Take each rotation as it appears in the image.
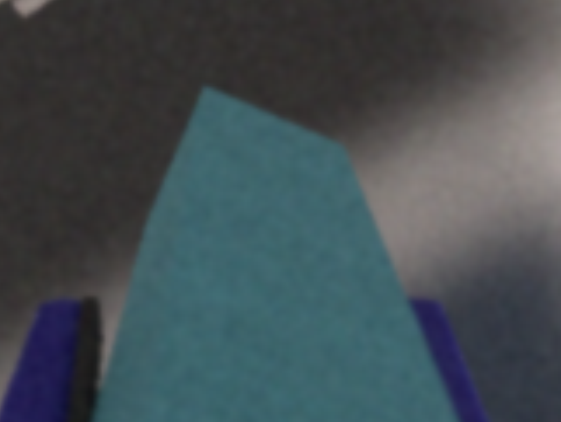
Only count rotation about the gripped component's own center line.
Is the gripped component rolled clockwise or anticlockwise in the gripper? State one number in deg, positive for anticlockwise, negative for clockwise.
-24
